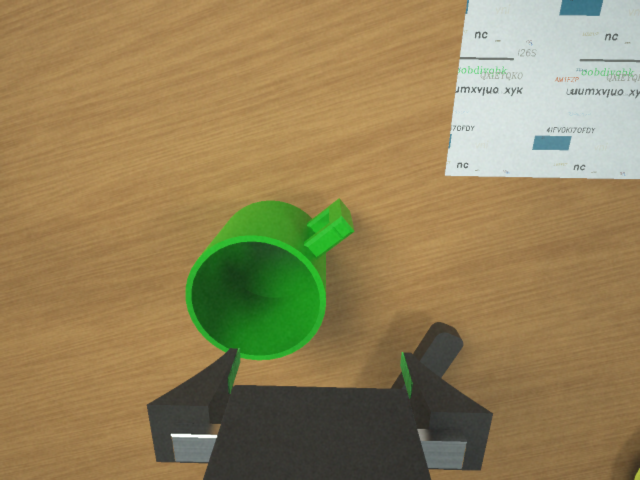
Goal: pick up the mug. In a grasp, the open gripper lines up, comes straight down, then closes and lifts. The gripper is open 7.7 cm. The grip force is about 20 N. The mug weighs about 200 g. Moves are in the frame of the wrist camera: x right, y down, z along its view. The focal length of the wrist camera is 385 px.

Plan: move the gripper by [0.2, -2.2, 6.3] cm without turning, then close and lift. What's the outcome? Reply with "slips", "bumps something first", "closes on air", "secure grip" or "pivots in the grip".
secure grip
